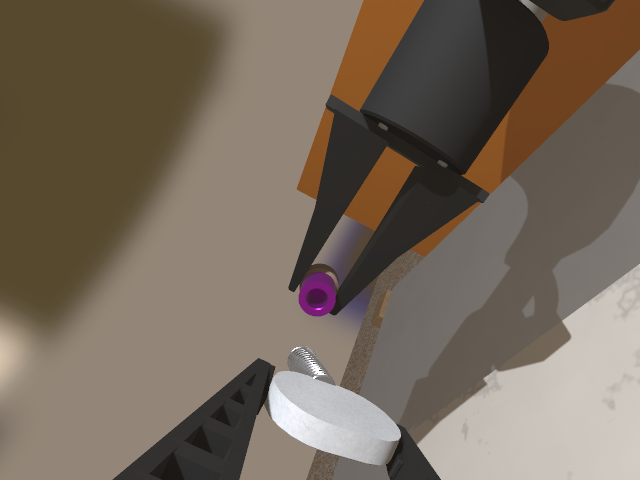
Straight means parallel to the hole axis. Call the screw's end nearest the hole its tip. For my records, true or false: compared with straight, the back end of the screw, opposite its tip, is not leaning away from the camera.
True

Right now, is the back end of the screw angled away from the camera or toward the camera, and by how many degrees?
Toward the camera, 10 degrees

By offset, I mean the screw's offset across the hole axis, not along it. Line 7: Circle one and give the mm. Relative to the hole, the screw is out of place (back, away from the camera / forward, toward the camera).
Forward, toward the camera, 4 mm

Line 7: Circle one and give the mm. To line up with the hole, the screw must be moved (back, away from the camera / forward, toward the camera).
Back, away from the camera, 4 mm

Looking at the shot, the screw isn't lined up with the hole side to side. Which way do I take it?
Right

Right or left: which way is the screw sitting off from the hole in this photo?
left

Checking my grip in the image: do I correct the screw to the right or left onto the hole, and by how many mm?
Right, 2 mm

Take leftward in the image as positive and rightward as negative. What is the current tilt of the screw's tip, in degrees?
18°

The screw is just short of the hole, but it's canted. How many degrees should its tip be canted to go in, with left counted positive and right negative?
-18°

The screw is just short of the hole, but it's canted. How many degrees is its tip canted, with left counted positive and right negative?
+18°
